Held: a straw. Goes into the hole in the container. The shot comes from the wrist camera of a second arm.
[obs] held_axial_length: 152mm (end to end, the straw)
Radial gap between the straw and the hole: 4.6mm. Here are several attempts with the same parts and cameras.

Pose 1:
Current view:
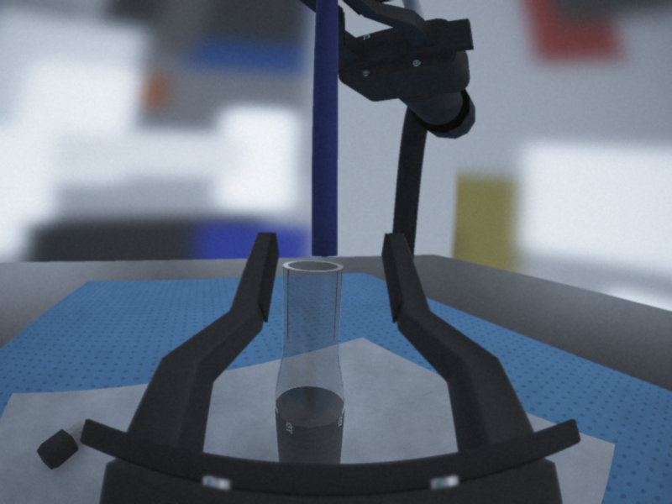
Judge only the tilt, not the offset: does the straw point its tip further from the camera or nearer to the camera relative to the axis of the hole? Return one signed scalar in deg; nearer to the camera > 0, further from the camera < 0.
2
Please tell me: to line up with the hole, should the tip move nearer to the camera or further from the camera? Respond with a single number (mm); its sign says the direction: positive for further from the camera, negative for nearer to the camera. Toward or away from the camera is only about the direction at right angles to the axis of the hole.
1.1
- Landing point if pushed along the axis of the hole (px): [324, 266]
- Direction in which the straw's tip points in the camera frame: [0.00, 1.00, 0.10]

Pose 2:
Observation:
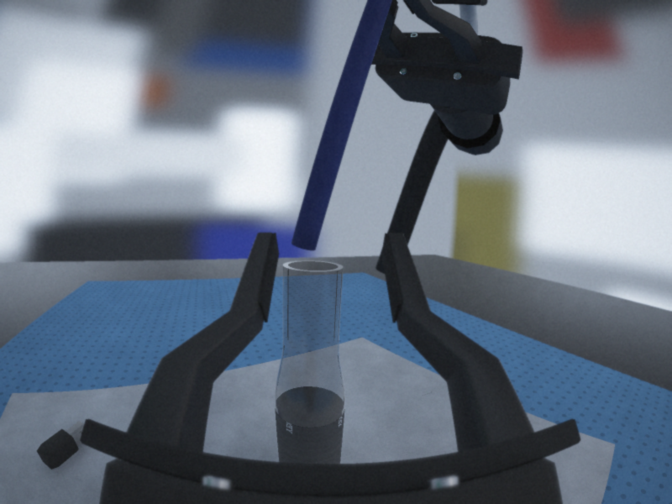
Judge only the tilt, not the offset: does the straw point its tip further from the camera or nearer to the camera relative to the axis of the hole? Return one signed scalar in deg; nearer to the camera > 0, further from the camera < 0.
-6
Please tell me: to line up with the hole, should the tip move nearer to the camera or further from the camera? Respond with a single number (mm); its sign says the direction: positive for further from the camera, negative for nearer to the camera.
-2.7
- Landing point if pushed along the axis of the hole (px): [302, 263]
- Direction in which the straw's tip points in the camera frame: [-0.28, 0.94, 0.21]

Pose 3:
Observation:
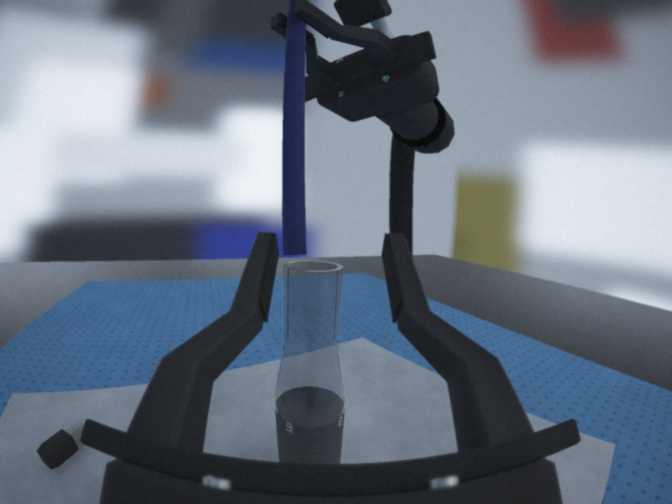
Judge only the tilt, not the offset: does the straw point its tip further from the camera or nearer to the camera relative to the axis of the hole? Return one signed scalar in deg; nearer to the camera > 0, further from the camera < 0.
7
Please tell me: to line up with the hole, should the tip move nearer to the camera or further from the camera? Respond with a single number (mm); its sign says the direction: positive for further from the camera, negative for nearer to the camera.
-9.6
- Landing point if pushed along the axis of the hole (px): [294, 260]
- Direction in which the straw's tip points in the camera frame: [0.03, 1.00, 0.01]

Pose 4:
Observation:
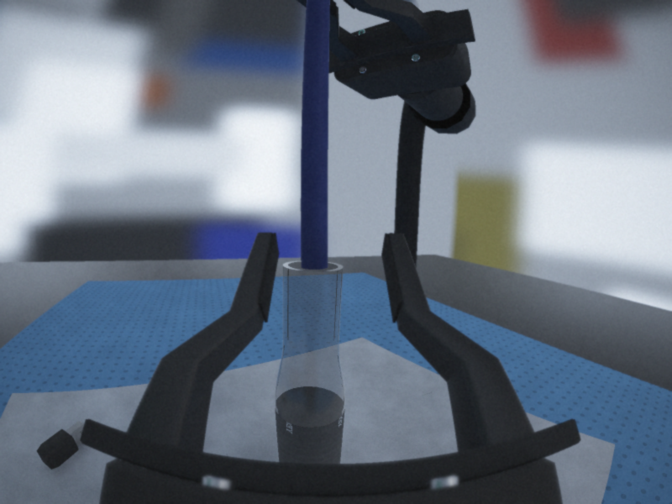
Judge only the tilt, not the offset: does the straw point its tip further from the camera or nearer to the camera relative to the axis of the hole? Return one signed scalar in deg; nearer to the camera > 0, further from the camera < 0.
0
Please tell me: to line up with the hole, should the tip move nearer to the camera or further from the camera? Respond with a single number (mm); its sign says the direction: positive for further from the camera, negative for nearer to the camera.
4.8
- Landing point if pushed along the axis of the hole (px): [314, 268]
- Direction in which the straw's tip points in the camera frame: [0.00, 0.99, 0.14]

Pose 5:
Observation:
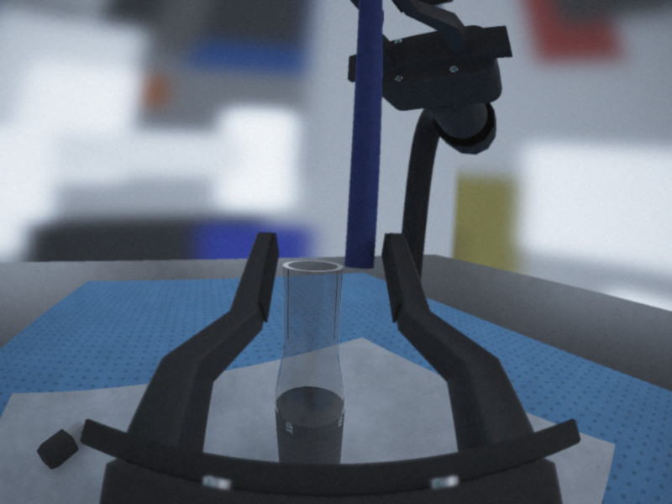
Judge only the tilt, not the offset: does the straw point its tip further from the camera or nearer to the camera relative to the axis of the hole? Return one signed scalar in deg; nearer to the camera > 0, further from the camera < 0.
4
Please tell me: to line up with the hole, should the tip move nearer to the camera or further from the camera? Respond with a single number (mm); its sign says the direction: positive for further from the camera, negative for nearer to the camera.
14.4
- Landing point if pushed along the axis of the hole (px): [358, 275]
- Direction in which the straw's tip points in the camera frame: [-0.06, 1.00, 0.06]

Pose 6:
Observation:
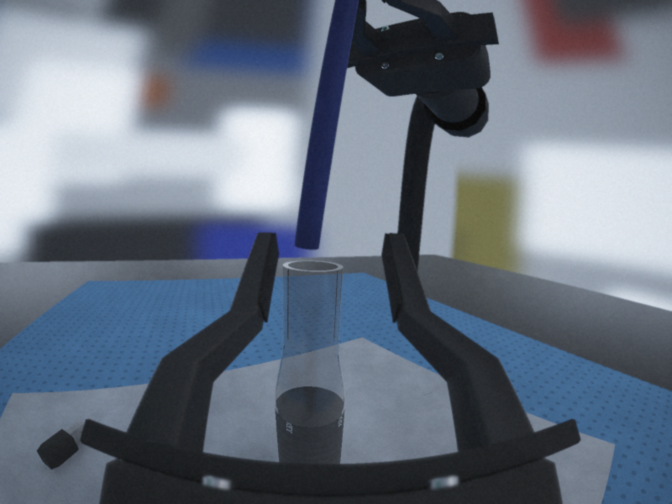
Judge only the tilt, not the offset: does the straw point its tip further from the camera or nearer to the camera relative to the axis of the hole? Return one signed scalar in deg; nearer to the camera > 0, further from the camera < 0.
-5
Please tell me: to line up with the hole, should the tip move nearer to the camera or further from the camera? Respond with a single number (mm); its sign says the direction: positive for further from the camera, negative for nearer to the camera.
-3.7
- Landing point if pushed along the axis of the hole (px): [306, 263]
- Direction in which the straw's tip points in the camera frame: [-0.15, 0.96, 0.22]

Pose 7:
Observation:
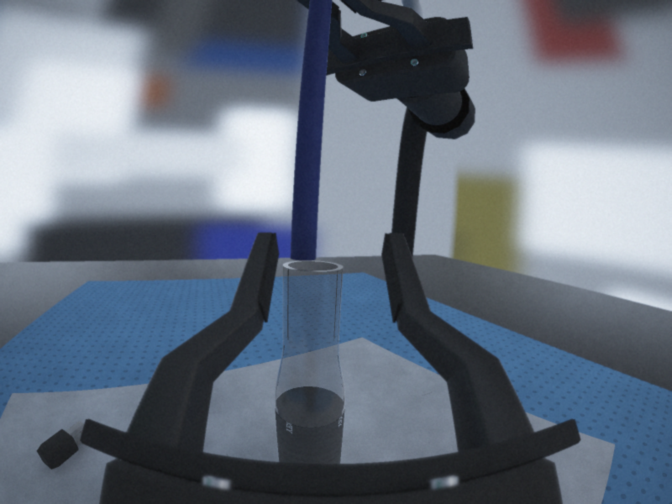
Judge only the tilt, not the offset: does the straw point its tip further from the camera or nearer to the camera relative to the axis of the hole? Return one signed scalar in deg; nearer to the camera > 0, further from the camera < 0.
0
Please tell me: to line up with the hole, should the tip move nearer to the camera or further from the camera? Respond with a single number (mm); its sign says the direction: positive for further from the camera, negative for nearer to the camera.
-0.5
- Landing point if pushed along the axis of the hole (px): [302, 264]
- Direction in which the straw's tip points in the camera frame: [-0.05, 0.99, 0.14]

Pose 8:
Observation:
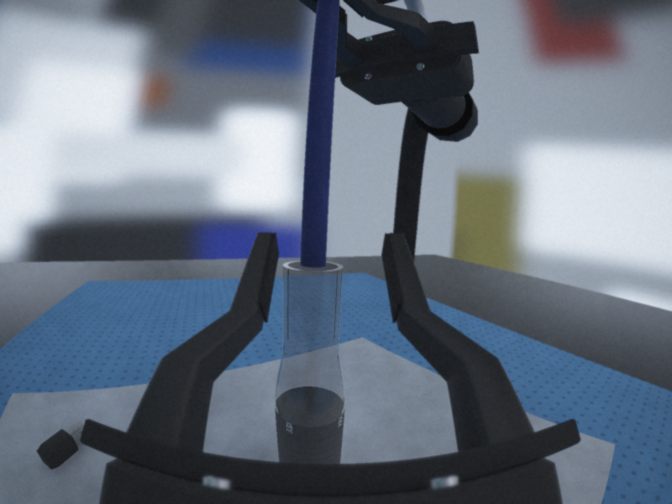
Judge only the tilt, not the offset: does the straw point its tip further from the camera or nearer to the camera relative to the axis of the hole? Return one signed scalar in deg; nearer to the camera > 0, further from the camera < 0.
0
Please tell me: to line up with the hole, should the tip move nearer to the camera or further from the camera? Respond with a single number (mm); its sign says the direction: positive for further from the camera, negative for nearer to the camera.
0.0
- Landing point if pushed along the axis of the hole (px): [313, 265]
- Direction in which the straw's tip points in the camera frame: [-0.05, 0.99, 0.13]
